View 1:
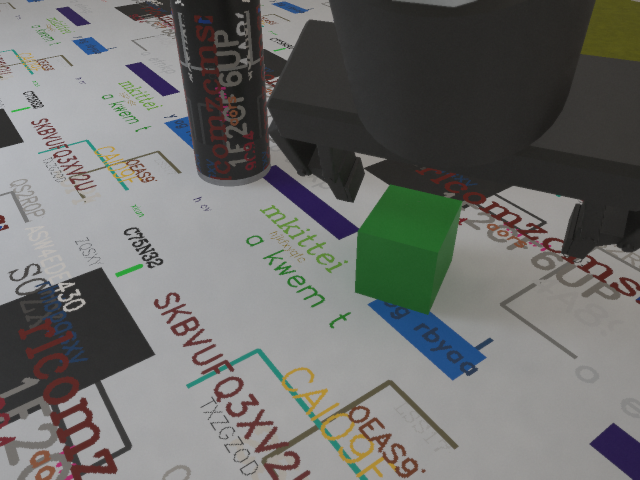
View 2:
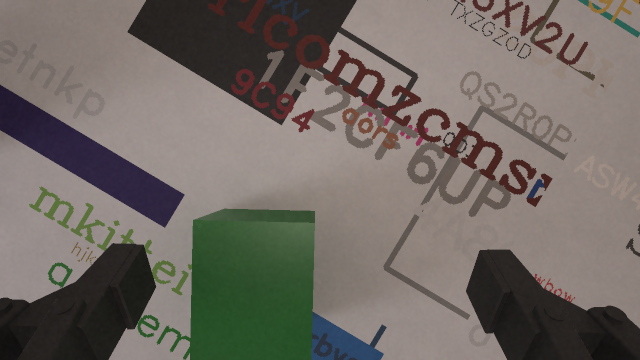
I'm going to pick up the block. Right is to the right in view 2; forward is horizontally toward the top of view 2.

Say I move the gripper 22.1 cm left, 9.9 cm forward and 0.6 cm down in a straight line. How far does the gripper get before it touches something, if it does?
About 5.7 cm
